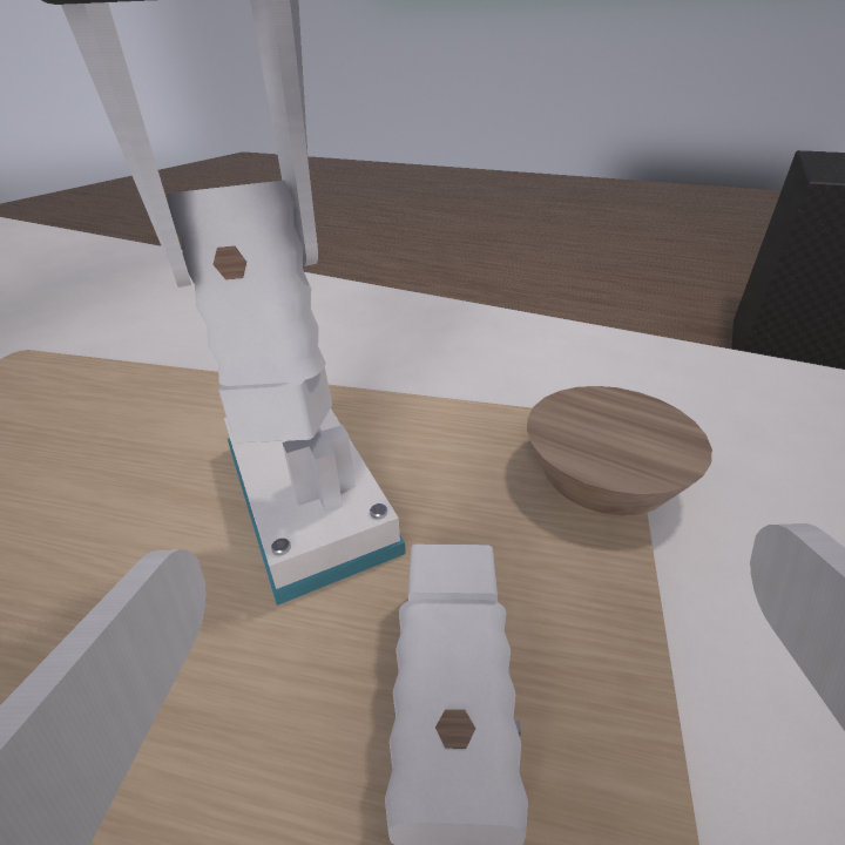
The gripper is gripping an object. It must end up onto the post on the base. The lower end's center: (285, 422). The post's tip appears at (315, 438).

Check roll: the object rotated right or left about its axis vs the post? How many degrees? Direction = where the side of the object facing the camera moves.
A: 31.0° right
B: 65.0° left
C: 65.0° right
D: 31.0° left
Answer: D

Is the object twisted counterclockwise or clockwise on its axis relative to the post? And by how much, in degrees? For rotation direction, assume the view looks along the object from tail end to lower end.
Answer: Clockwise, 31.0°

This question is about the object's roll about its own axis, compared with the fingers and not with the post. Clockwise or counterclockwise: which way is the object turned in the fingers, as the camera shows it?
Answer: clockwise

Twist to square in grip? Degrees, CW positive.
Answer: -31.0°

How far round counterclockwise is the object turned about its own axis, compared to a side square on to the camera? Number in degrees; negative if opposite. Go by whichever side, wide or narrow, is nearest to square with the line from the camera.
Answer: -24.5

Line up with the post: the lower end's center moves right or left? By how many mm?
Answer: Right, 8.9 mm

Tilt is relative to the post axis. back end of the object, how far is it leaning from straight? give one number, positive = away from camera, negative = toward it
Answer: +10.4°

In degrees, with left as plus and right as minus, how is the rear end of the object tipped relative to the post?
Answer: +1.6°

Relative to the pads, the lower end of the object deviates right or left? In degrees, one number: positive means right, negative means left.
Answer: 0.0

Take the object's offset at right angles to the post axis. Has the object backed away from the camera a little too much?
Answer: No
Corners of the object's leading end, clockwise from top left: (262, 407), (333, 403), (312, 440), (232, 443)
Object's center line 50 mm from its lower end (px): (249, 273)
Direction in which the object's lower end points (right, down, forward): [0.10, 0.89, 0.45]
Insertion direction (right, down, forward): [0.02, 0.81, 0.59]
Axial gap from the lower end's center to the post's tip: 10.4 mm
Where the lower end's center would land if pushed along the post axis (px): (291, 446)
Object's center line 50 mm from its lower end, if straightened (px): (254, 281)
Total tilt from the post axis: 10.6°
